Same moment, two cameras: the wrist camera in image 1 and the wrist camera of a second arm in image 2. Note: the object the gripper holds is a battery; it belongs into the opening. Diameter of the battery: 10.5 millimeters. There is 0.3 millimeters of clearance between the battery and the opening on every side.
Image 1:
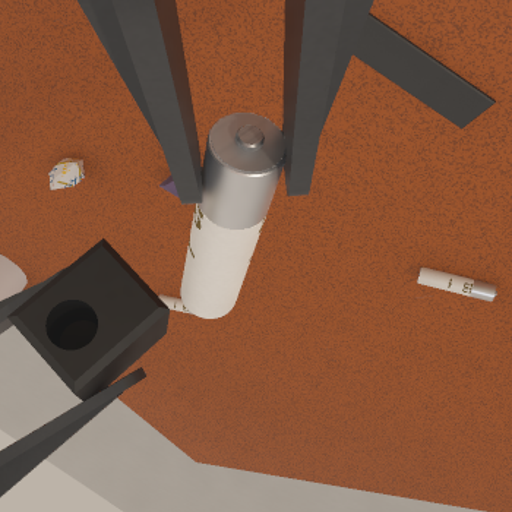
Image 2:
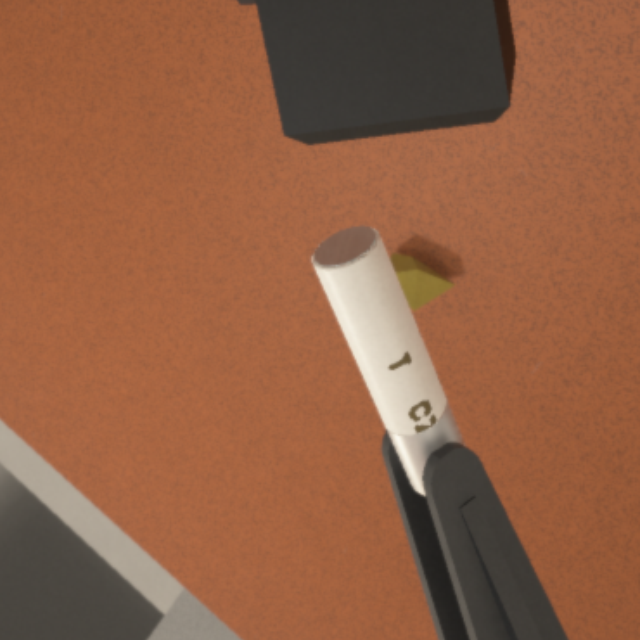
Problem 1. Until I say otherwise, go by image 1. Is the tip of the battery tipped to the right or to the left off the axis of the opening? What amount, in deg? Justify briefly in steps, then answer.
Tip at (208, 293)
30 mm back along its center line: (232, 203)
If it were straight, that would be at (227, 243)
The difference has a component of 5.8 px to the right
At about 6.93 px/mm, that's 5.8 / 6.93 = 0.8 mm
Its back end leans asin(0.8 / 30) = 2° that way, so its tip points to the left
=> left, 2 deg

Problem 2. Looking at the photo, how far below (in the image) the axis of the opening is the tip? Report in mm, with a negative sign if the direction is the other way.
-1.9

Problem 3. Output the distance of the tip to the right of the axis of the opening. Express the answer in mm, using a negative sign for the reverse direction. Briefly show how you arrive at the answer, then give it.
Tip at (208, 293), opening at (72, 324)
Gap along the axis ≈ 23.0 mm
Pushed straight in, it lands at (199, 318)
Its miss has a component of 127.0 px to the right
Scale that way ≈ 4.65 px/mm
Offset = 127.0 / 4.65 = 27.3 mm
=> +27.3

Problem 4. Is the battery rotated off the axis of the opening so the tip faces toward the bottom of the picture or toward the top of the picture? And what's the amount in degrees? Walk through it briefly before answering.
Tip at (208, 293)
30 mm back along its center line: (232, 203)
If it were straight, that would be at (227, 243)
The difference has a component of 42.3 px toward the top of the picture
At about 6.56 px/mm, that's 42.3 / 6.56 = 6.4 mm
Its back end leans asin(6.4 / 30) = 12° that way, so its tip points toward the bottom of the picture
=> down, 12 deg
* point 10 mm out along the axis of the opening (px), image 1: (66, 315)
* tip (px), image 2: (344, 245)
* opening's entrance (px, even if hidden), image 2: (412, 114)
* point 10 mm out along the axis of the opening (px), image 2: (427, 202)
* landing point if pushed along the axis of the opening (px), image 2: (313, 92)

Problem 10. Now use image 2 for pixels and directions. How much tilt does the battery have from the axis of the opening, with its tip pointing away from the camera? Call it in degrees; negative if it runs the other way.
-7

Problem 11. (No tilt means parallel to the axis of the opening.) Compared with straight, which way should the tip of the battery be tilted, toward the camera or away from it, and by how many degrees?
Away from the camera, 7°
